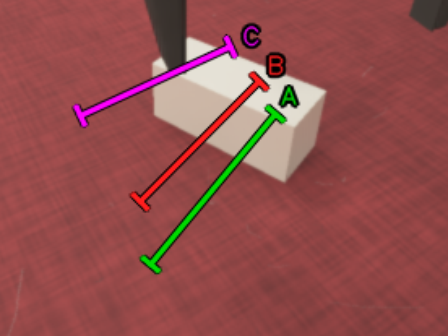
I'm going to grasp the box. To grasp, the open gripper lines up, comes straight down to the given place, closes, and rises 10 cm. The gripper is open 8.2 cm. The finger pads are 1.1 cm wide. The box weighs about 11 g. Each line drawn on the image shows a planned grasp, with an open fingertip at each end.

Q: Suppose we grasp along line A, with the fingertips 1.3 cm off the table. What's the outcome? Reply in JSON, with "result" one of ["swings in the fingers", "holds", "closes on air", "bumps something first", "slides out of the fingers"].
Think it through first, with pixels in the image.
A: Open fingertips: [150, 264] and [275, 114]
Way in: a finger hits the box at [267, 78].
Answer: {"result": "bumps something first"}
